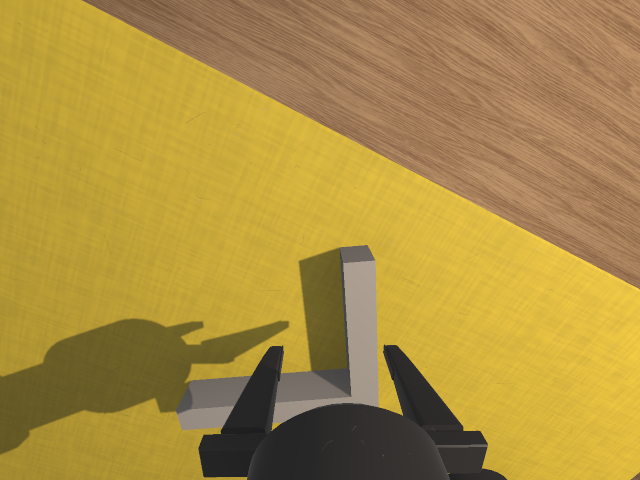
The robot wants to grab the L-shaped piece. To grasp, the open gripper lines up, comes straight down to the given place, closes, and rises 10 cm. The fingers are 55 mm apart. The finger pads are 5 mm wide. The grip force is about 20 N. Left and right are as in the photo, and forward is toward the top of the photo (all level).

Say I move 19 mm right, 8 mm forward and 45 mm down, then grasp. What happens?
It's held firmly, and lifts cleanly.

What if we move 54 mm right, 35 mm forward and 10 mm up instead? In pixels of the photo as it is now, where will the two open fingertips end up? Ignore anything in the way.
(390, 301) and (503, 300)

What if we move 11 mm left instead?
(263, 349) and (363, 348)
